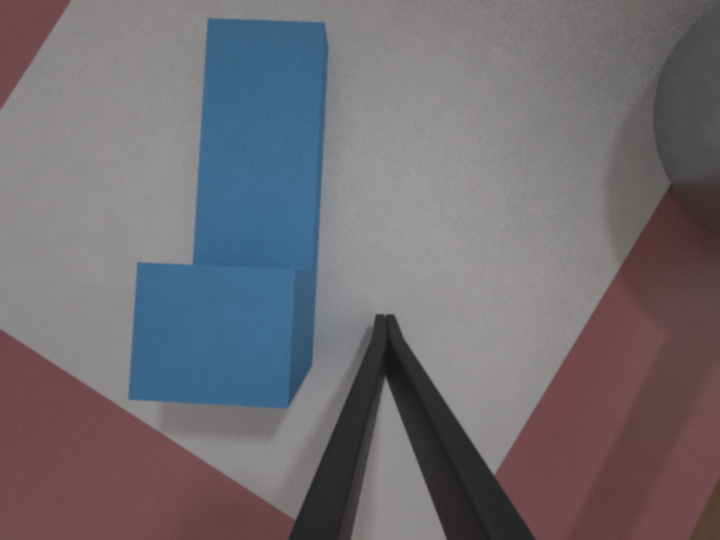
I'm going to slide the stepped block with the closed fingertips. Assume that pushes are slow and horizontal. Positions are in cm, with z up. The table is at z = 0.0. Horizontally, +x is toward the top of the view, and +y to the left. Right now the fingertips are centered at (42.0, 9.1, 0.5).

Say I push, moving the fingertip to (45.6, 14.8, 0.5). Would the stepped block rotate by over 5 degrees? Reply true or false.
true
